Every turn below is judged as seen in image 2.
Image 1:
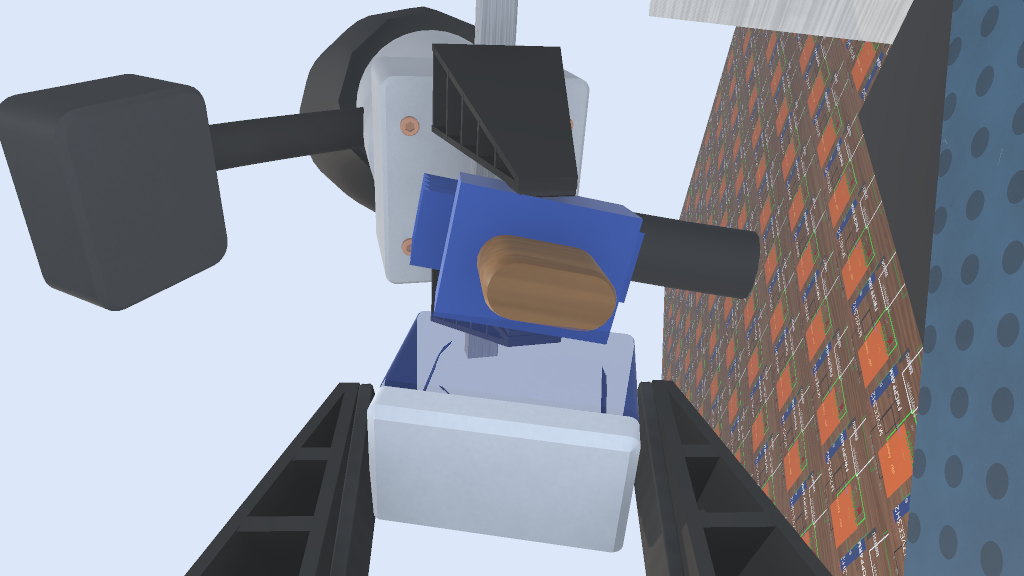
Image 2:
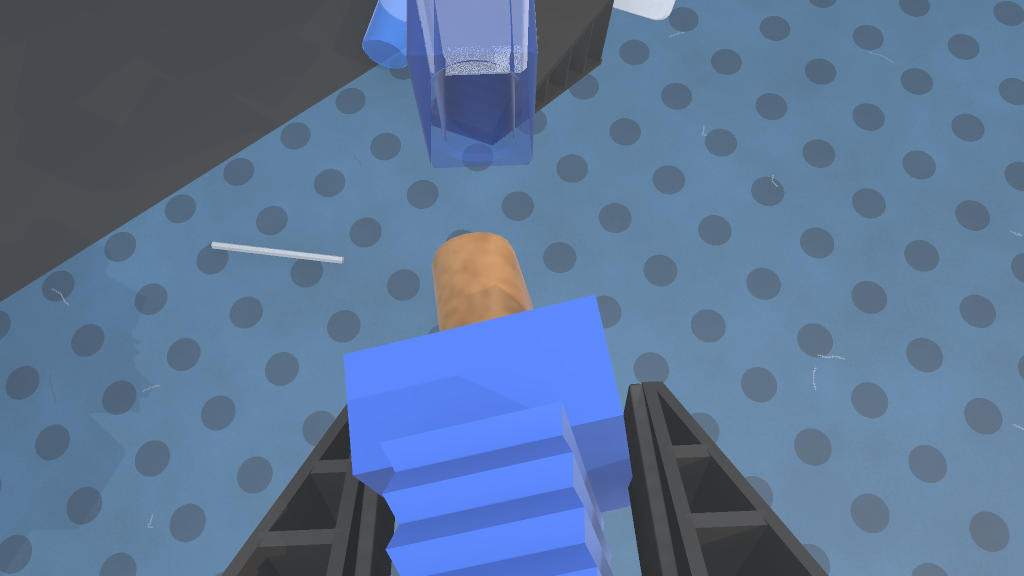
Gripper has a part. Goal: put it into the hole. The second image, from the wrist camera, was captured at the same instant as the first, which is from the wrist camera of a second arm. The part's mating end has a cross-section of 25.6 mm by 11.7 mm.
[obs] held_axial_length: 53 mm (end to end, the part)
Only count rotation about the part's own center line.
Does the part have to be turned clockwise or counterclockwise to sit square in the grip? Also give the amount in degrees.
Clockwise, 10°
